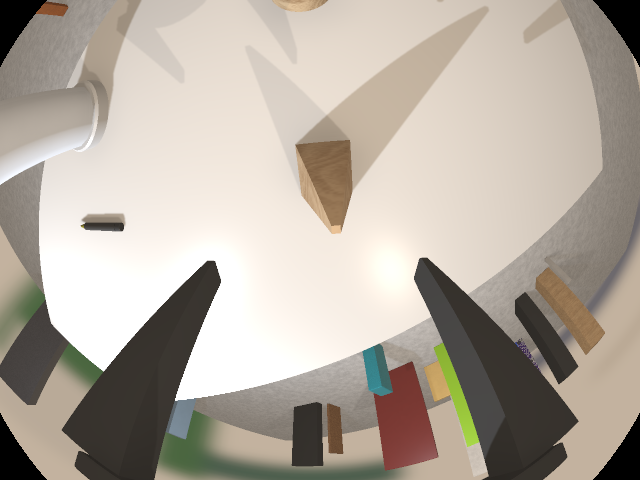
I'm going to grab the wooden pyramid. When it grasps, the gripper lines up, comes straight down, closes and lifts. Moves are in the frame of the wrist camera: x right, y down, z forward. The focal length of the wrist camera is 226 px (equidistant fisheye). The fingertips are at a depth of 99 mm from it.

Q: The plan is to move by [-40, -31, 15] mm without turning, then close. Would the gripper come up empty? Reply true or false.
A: true
